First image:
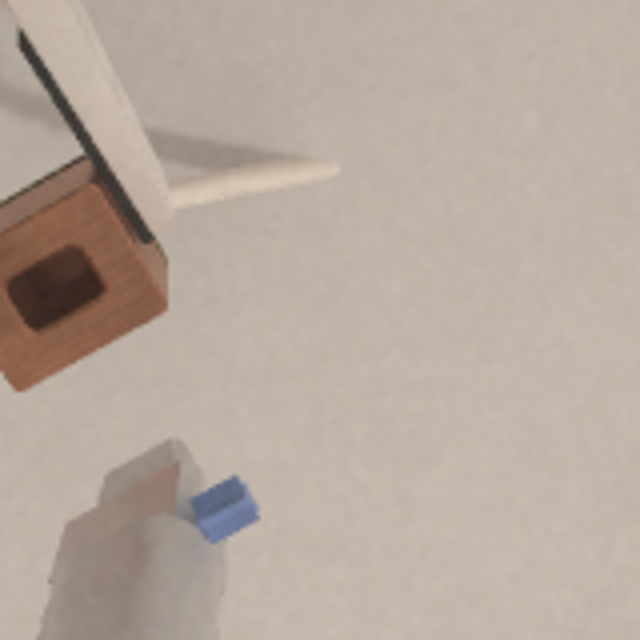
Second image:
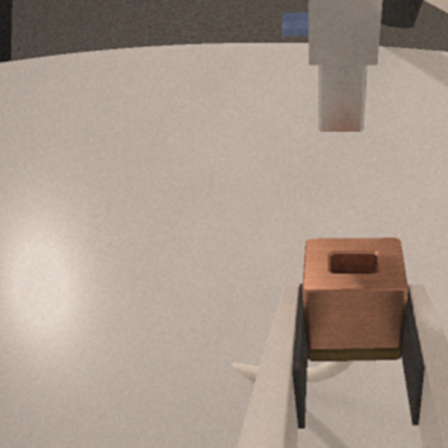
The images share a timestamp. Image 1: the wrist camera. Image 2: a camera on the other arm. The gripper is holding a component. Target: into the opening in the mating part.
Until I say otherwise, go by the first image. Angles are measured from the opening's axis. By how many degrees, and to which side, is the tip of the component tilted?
3.4° to the right

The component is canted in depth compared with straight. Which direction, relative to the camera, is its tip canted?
Away from the camera

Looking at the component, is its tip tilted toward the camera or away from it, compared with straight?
away

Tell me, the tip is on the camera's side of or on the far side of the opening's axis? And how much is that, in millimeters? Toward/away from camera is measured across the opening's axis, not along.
14.5 mm to the far side

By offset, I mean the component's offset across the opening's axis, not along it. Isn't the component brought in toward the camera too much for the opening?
No

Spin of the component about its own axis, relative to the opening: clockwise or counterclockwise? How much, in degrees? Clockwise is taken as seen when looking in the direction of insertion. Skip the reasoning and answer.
0.7° counterclockwise

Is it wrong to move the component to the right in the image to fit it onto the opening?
Yes

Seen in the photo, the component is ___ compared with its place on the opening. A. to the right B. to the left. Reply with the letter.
A
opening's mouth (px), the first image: [54, 290]
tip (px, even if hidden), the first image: [154, 479]
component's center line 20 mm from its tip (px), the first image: [144, 538]
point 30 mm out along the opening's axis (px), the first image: [39, 365]
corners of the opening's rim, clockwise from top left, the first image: [0, 286], [76, 243], [107, 293], [32, 336]
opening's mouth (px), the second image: [354, 261]
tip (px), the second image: [340, 125]
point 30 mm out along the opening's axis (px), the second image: [356, 140]
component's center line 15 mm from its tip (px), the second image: [342, 65]
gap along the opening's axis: 24.6 mm
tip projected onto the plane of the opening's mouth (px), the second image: [340, 213]
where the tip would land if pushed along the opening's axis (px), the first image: [154, 407]

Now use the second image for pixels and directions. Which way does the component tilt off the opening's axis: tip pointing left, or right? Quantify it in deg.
0.7° left
